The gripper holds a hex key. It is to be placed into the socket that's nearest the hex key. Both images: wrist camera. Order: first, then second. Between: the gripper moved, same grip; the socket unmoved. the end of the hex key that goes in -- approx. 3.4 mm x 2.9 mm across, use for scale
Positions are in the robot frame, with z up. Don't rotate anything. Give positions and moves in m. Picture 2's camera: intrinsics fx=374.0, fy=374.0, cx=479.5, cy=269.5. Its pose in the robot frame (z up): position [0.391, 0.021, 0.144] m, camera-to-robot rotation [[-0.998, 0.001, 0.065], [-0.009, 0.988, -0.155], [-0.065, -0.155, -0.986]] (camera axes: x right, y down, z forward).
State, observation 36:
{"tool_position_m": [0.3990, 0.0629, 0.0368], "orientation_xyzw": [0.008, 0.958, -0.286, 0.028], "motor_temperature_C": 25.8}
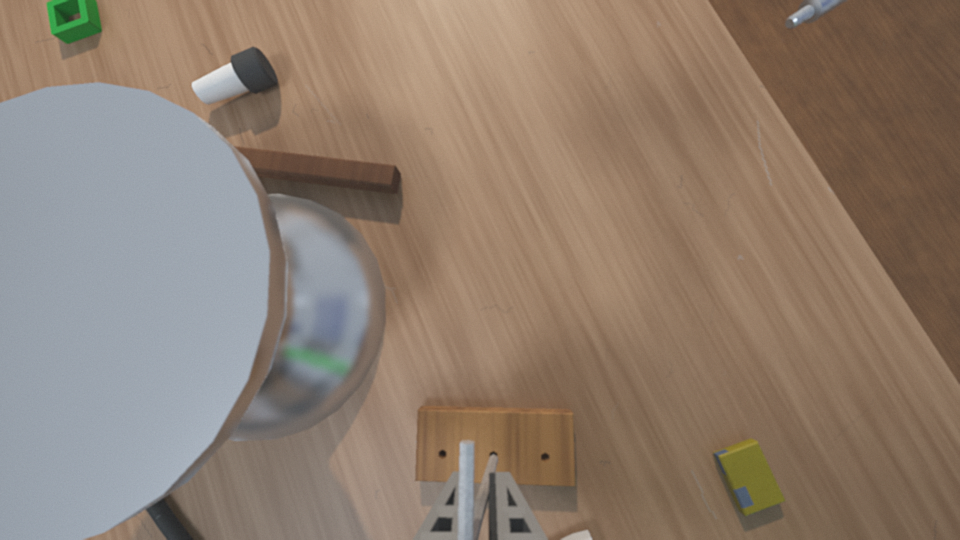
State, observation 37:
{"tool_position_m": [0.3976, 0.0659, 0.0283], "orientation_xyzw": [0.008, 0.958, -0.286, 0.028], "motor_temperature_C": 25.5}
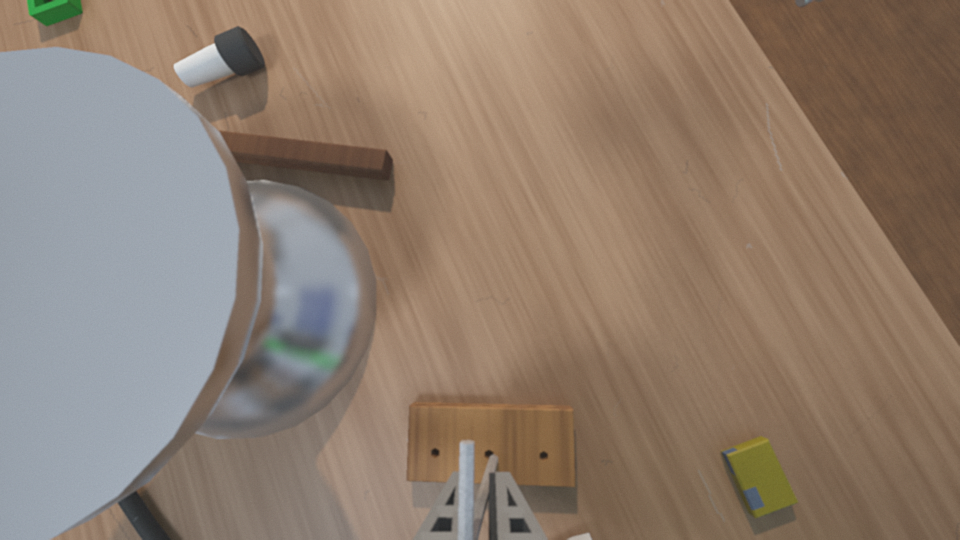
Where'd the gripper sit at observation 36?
[0.3990, 0.0629, 0.0368]
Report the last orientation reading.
[0.008, 0.958, -0.286, 0.028]
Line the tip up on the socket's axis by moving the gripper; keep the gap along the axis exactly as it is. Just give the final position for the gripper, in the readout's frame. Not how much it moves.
[0.3994, 0.0649, 0.0283]
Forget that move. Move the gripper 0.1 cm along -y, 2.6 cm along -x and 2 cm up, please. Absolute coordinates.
[0.3716, 0.0649, 0.0483]
